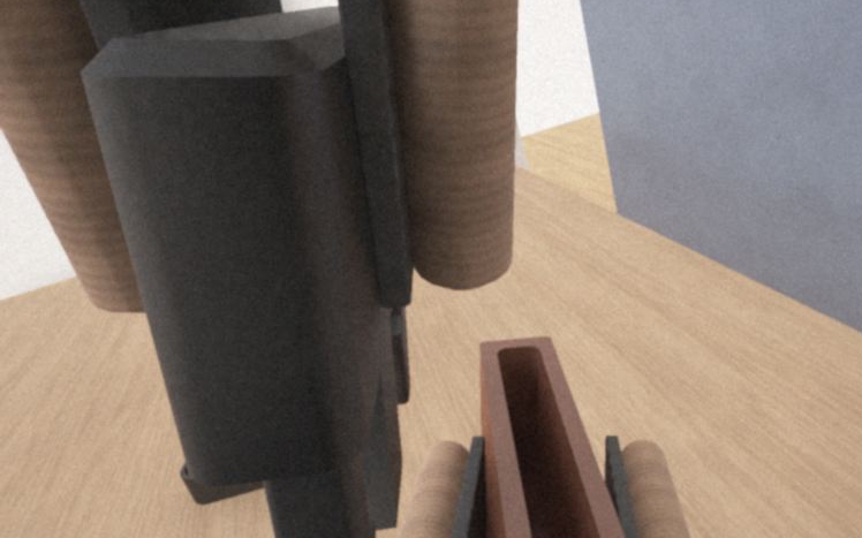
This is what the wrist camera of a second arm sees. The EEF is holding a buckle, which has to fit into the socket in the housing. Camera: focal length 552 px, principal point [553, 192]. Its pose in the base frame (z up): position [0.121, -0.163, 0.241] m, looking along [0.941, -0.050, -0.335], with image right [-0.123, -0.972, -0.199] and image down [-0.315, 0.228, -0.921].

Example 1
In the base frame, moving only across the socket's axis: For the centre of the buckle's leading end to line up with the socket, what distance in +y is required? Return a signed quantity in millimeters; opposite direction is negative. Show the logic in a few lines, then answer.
Move right ≈ 15.5 mm, along [0.04, -0.97, -0.23]
Move away from the camera ≈ 8.2 mm, along [1.00, 0.05, -0.02]
y: 15.5 × -0.97 + 8.2 × 0.05 = -14.6 mm
So: -14.6
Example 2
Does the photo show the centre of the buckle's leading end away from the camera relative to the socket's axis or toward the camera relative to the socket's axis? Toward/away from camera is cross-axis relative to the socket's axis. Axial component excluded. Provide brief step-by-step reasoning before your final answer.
Leading end at [375, 500], socket at [540, 436]
Gap along the axis ≈ 2.3 mm
Pushed straight in, it lands at [376, 521]
Its miss has a component of 66.2 px toward the camera
Scale that way ≈ 8.07 px/mm
Offset = 66.2 / 8.07 = 8.2 mm
So: Toward
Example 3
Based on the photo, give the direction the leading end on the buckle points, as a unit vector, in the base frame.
[0.03, 0.22, -0.98]
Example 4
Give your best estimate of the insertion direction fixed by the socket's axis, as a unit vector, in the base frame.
[-0.03, 0.23, -0.97]
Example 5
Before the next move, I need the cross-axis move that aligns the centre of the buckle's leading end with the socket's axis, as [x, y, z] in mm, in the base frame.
[8.9, -14.6, -3.7]
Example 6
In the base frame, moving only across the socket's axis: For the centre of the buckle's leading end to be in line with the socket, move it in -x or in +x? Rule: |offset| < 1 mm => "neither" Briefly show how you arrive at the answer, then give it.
Move right ≈ 15.5 mm, along [0.04, -0.97, -0.23]
Move away from the camera ≈ 8.2 mm, along [1.00, 0.05, -0.02]
x: 15.5 × 0.04 + 8.2 × 1.0 = 8.8 mm
So: +x
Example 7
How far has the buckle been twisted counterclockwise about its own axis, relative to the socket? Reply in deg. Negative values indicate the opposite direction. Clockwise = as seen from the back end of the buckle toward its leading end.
-1
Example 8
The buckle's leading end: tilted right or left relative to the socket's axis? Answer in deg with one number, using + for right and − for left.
1
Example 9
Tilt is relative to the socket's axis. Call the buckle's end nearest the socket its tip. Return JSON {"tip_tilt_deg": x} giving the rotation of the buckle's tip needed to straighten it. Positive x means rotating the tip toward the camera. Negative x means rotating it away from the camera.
{"tip_tilt_deg": 3}
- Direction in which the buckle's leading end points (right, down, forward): [-0.02, 0.94, 0.34]
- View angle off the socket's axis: 49°
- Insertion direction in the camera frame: [-0.02, 0.96, 0.29]
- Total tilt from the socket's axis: 3°
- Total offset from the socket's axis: 17.5 mm
